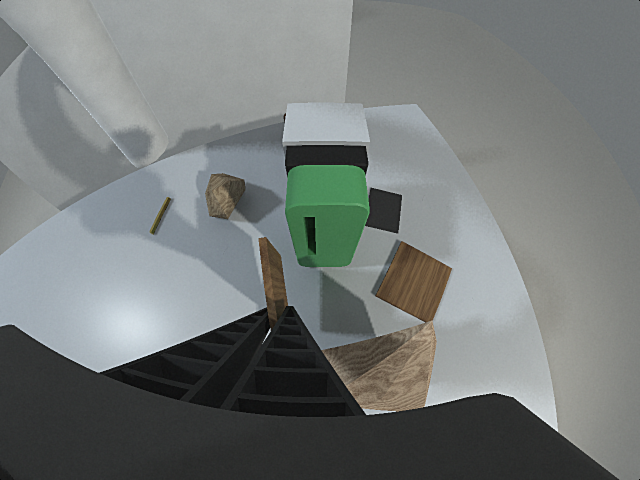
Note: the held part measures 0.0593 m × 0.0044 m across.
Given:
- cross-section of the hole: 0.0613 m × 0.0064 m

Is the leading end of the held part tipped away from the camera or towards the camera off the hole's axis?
Towards

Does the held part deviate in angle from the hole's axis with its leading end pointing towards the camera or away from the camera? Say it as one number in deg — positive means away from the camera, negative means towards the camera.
-9

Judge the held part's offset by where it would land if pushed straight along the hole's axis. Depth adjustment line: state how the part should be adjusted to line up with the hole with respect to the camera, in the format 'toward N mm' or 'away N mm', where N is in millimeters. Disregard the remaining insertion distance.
toward 5 mm

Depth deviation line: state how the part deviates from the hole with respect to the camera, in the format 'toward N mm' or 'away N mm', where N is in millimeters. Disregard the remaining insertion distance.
away 5 mm

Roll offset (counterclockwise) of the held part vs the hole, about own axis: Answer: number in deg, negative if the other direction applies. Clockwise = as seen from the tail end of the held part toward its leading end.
0

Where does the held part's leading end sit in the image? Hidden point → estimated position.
[271, 248]

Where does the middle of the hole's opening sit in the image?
[310, 239]

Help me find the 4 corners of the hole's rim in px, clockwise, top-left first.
[303, 217], [314, 216], [316, 255], [307, 255]

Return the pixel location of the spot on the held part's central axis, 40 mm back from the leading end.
[279, 308]

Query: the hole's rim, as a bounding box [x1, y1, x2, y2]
[303, 216, 316, 255]

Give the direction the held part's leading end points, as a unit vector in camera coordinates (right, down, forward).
[-0.16, -0.96, 0.23]

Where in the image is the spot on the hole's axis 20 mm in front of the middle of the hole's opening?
[310, 268]

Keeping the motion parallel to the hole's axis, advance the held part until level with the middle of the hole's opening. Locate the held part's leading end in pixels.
[272, 240]

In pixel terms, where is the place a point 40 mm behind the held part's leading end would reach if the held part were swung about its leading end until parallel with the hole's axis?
[268, 308]
